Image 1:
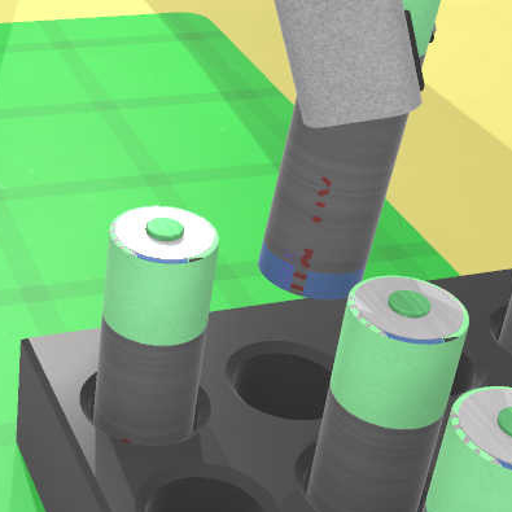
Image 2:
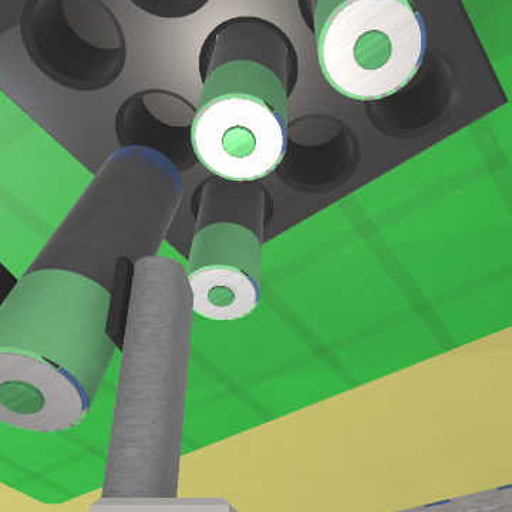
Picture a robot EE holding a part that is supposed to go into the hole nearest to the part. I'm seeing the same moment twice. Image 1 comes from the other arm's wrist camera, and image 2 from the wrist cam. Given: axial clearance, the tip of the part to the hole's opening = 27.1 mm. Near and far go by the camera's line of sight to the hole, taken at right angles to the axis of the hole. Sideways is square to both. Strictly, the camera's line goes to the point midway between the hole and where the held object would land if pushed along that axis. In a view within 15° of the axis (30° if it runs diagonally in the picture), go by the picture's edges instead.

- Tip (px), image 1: [308, 273]
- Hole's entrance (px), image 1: [288, 378]
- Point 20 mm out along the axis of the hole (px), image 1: [303, 302]
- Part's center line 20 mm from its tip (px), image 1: [331, 186]
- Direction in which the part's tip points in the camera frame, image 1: [-0.11, 0.87, 0.48]
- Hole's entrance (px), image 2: [161, 133]
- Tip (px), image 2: [143, 181]
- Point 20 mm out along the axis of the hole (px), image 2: [149, 167]
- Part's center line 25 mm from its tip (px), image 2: [113, 235]
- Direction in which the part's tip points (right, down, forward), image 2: [0.07, -0.61, 0.79]
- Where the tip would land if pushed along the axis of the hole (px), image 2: [161, 133]
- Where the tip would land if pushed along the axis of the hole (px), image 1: [288, 378]

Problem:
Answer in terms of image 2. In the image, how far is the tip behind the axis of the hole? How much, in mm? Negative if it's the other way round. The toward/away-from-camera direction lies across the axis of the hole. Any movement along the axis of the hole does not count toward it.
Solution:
0

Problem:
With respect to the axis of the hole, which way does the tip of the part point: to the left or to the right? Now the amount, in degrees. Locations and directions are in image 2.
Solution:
5° right

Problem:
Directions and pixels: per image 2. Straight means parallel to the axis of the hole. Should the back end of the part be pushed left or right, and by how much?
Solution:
Right, 5°

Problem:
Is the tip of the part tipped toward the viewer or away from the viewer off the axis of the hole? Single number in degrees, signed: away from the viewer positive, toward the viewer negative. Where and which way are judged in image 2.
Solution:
1

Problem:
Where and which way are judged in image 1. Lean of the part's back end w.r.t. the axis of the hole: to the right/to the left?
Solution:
Right
